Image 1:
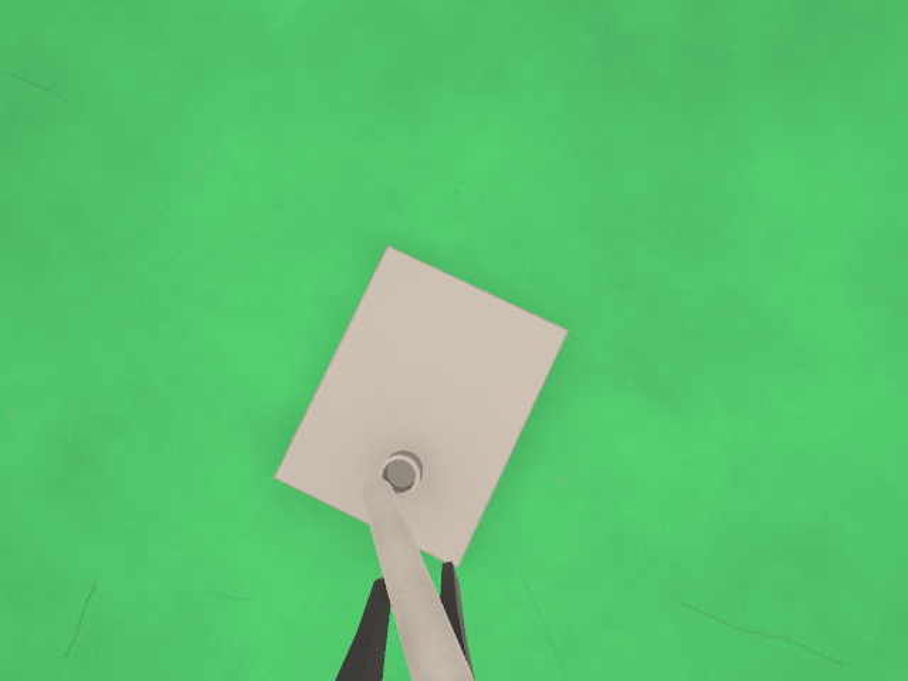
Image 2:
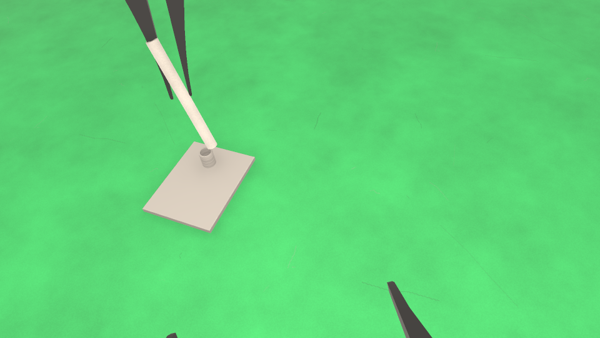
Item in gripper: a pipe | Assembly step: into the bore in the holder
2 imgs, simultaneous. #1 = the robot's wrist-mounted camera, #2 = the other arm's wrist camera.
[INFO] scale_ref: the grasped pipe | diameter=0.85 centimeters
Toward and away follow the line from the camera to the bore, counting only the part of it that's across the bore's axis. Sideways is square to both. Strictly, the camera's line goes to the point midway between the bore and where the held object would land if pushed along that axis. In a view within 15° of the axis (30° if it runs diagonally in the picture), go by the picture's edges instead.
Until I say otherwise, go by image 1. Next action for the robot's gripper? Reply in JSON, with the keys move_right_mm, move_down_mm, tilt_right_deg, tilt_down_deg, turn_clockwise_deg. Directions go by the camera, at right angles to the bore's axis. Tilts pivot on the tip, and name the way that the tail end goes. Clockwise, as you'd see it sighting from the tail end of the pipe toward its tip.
{"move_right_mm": 5.5, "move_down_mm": -4.5, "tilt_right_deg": -14, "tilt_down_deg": -10, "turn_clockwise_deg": 0}
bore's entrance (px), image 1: x=399, y=476
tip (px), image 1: x=377, y=494
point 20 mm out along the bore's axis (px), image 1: x=391, y=487
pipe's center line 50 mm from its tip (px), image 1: x=408, y=581
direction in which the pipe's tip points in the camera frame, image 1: [-0.23, -0.11, 0.97]
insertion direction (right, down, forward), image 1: [0.01, 0.08, 1.00]
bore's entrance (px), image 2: x=205, y=151
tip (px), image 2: x=212, y=146
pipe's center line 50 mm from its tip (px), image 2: x=181, y=93
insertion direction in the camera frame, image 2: [0.05, 0.65, 0.76]
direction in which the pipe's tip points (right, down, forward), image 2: [0.30, 0.74, 0.61]
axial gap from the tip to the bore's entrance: 1 mm
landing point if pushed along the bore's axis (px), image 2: x=212, y=147
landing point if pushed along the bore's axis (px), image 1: x=378, y=493
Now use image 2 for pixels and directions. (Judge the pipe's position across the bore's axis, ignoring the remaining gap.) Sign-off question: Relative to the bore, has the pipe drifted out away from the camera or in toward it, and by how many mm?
Out away from the camera, 3 mm
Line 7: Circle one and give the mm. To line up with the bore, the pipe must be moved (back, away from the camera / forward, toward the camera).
Forward, toward the camera, 3 mm
